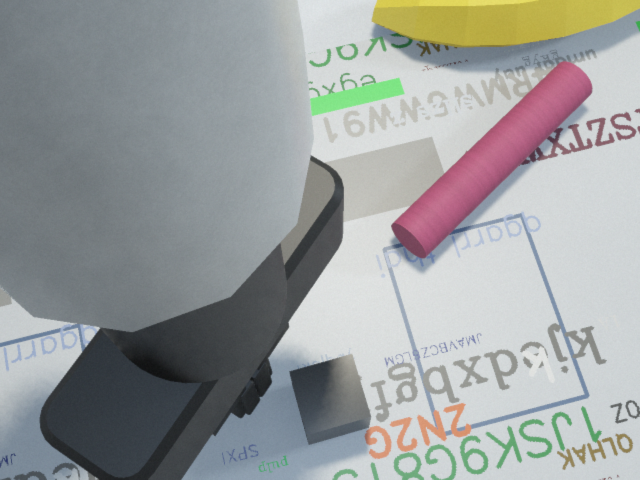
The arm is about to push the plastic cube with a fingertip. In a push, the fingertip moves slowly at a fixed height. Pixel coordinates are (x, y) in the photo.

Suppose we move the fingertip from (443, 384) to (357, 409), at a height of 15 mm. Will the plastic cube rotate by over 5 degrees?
Yes.
